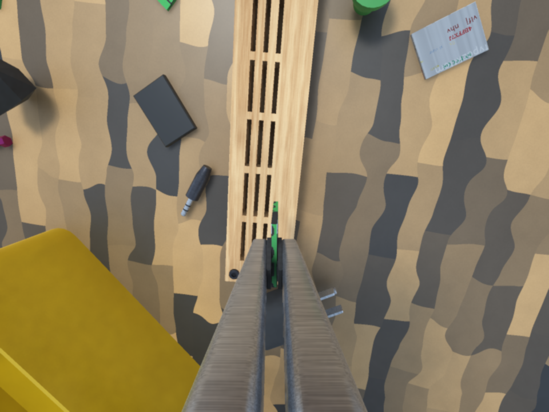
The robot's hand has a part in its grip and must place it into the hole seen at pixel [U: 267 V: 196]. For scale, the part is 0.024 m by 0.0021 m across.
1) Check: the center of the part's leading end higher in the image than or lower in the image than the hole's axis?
lower

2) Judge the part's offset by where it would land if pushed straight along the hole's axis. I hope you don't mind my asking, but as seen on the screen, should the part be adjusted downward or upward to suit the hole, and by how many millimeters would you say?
Upward, 7.5 mm

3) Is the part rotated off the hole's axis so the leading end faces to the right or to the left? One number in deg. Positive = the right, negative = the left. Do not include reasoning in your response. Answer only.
1

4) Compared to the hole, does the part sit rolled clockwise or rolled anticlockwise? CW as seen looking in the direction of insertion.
anticlockwise

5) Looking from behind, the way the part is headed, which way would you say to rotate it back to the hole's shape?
Clockwise.
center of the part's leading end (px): x=275, y=226
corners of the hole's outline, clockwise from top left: x=267, y=174, x=271, y=174, x=268, y=217, x=264, y=217
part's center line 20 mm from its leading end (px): x=274, y=243
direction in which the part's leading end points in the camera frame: [0.02, -0.25, 0.97]
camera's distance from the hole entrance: 15.2 cm
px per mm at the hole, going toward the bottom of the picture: 1.7
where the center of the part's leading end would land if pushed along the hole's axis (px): x=275, y=209
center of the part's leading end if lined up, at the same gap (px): x=266, y=210
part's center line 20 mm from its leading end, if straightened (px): x=276, y=243
